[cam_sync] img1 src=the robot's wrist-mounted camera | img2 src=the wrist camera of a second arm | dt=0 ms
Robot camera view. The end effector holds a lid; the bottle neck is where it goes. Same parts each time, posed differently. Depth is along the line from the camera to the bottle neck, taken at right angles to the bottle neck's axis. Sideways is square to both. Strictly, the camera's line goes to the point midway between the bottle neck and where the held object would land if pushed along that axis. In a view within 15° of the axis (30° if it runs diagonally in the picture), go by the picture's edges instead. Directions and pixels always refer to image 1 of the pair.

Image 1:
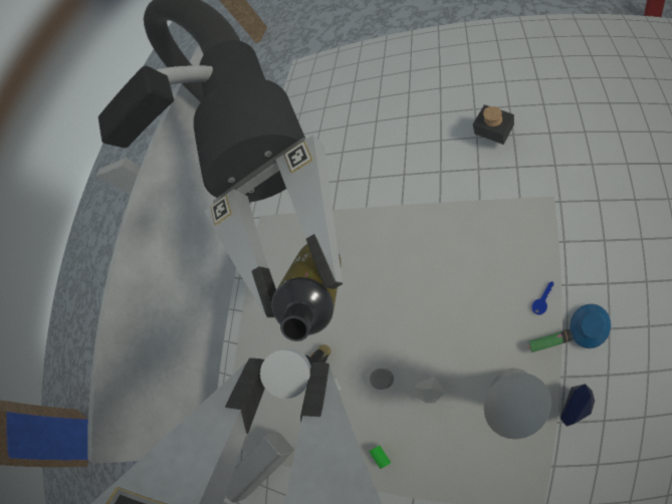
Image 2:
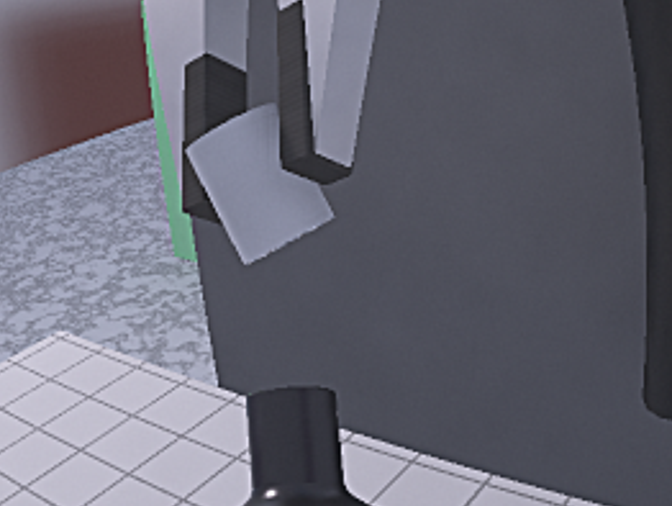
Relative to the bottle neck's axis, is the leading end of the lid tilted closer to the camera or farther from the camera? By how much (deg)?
farther, 32°

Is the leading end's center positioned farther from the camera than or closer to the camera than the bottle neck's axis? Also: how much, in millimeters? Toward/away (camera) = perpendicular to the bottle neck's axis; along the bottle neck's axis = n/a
farther, 3.9 mm

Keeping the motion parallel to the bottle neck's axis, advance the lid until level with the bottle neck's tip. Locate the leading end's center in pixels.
[300, 337]

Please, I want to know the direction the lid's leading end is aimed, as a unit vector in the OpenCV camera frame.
[-0.13, 0.31, 0.94]

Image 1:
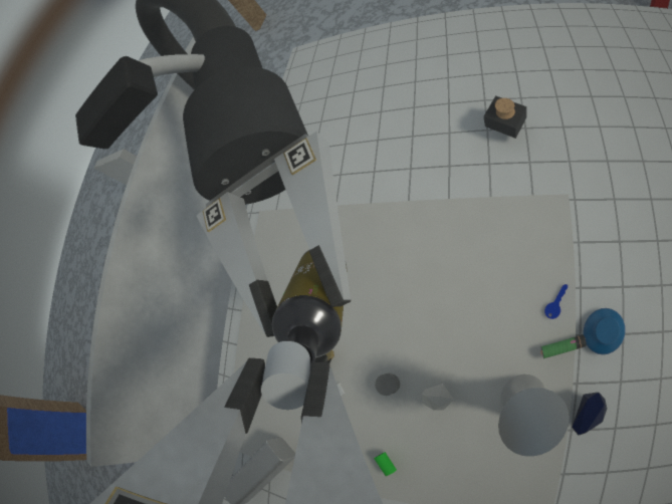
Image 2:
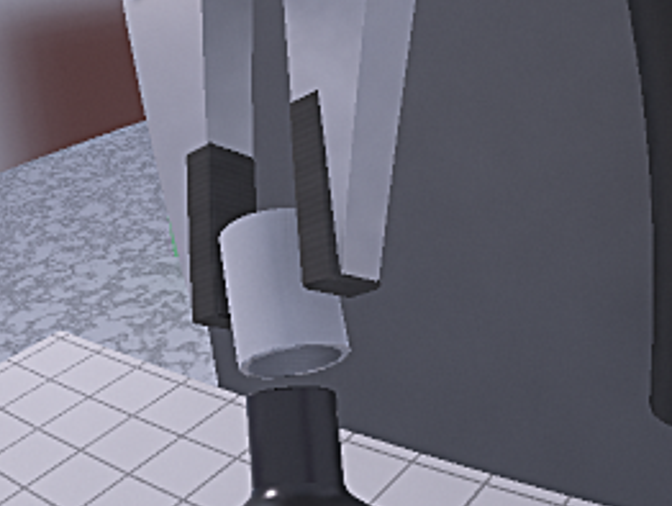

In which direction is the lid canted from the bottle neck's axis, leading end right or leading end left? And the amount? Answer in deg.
left, 6°

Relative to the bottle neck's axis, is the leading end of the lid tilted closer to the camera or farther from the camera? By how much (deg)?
farther, 4°

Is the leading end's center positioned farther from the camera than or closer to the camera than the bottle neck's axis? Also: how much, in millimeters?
closer, 1.1 mm

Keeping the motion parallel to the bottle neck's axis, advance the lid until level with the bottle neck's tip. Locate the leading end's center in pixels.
[290, 352]

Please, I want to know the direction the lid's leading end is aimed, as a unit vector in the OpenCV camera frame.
[-0.14, -0.23, 0.96]

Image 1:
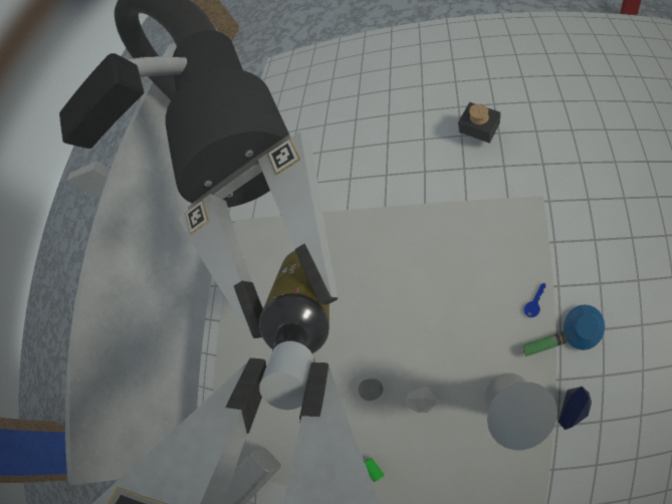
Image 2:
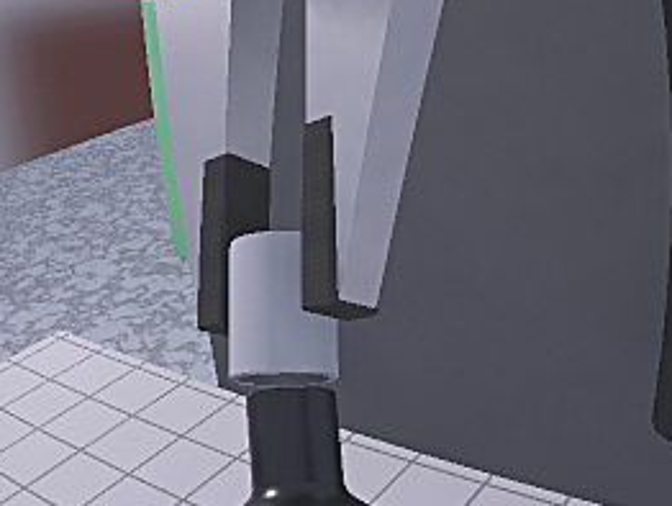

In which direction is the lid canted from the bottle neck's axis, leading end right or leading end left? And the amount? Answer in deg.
right, 4°

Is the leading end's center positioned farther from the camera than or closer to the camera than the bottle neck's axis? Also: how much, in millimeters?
farther, 0.1 mm

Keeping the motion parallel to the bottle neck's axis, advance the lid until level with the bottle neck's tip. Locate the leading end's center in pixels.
[293, 355]

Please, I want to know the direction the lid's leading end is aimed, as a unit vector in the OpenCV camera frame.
[-0.03, -0.22, 0.97]

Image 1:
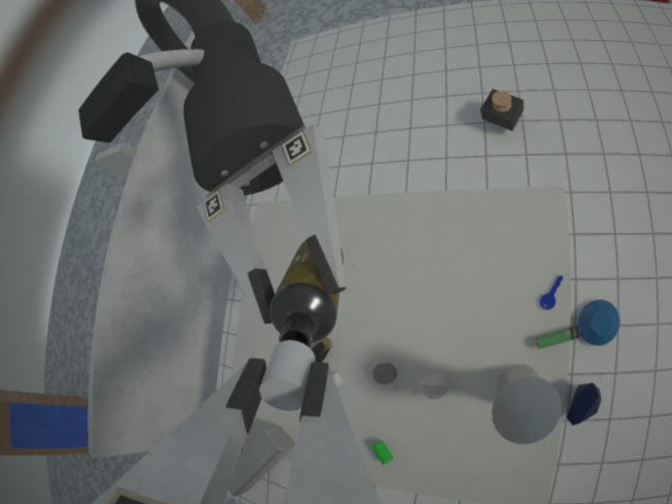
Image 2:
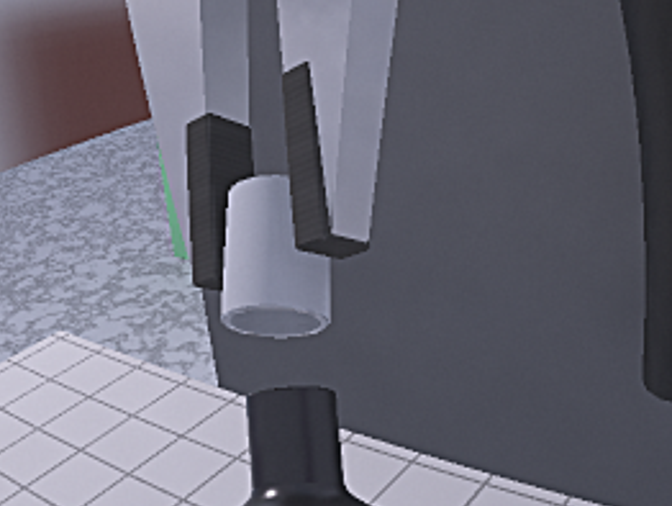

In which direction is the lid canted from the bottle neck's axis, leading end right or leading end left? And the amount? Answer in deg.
0°

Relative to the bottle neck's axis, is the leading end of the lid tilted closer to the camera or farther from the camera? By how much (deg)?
closer, 5°

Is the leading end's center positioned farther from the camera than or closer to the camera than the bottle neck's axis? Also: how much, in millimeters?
closer, 1.3 mm

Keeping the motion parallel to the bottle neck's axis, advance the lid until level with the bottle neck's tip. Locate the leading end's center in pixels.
[298, 340]

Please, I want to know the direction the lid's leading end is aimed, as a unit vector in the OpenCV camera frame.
[0.02, -0.36, 0.93]
